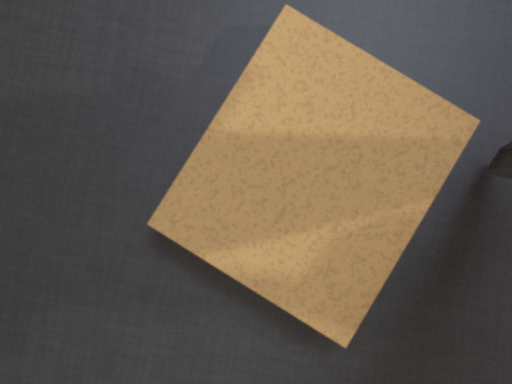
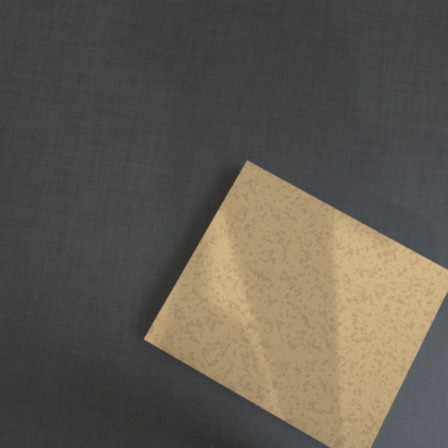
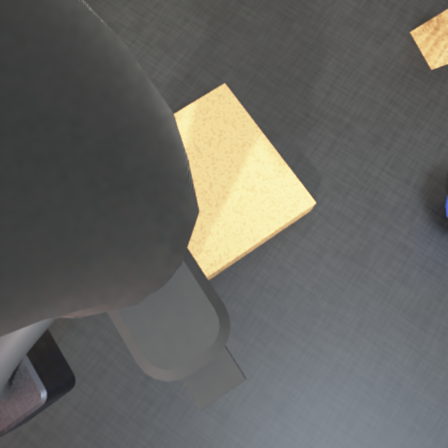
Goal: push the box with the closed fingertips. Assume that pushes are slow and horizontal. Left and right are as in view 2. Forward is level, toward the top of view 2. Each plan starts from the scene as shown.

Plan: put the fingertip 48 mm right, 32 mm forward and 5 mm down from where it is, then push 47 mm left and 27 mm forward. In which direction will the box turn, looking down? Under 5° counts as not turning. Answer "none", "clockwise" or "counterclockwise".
clockwise

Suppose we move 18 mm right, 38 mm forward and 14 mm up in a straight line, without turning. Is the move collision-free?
No.

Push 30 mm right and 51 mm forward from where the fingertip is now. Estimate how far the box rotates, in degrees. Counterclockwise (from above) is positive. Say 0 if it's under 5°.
23

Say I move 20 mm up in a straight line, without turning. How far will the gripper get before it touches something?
All the way

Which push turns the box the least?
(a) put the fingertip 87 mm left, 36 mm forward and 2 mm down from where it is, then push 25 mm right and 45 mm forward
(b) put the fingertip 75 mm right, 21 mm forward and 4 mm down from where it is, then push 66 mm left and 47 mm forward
(b)

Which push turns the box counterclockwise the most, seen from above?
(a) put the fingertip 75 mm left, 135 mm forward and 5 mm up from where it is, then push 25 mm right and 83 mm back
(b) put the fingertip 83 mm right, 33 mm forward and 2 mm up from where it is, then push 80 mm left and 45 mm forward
(a)

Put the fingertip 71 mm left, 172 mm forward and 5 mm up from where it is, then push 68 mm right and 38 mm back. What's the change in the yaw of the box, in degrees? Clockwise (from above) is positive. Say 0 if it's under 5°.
20

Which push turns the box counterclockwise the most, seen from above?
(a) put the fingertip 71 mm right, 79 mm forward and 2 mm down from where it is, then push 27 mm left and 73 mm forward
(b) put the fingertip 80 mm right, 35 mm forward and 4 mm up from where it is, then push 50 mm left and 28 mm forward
(a)

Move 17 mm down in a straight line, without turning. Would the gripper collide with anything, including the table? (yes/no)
yes

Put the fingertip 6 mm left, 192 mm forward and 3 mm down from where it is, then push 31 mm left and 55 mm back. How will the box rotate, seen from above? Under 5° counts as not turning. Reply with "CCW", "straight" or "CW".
CCW
